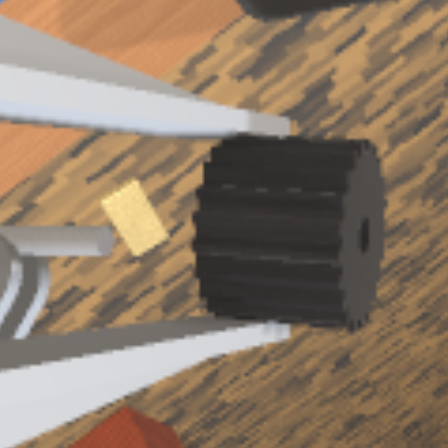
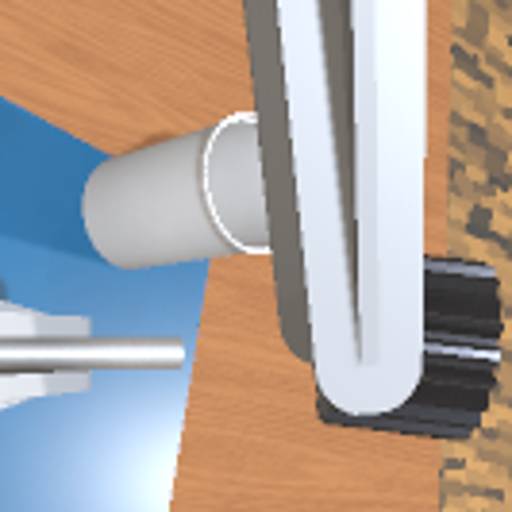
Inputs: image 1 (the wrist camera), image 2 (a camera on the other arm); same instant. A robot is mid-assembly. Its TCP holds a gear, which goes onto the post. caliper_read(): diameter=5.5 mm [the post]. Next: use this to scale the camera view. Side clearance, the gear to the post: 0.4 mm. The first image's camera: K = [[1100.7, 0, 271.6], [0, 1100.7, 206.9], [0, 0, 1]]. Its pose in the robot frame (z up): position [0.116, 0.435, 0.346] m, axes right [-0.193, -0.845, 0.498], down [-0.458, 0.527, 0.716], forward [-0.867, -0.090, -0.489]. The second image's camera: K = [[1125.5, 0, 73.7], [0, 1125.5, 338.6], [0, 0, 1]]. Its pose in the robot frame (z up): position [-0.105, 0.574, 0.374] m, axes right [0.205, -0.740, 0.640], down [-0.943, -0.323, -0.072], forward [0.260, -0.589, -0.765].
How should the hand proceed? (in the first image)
Swing the gear's back end 3° up in the image and 7° closer to the camera, pivoting on its leading end. Move the gear 3.0 mm down in the image and 2.7 mm farther from the camera. Then slide it straight on.
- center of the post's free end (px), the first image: [105, 241]
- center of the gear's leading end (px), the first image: [227, 225]
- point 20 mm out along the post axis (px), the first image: [202, 243]
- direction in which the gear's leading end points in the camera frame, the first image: [-0.94, -0.06, 0.32]
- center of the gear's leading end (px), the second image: [332, 334]
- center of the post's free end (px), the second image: [181, 353]
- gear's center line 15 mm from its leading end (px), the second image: [420, 345]
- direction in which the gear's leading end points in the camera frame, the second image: [-0.99, -0.12, 0.06]
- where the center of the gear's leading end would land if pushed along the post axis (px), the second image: [180, 334]
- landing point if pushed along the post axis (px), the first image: [97, 224]
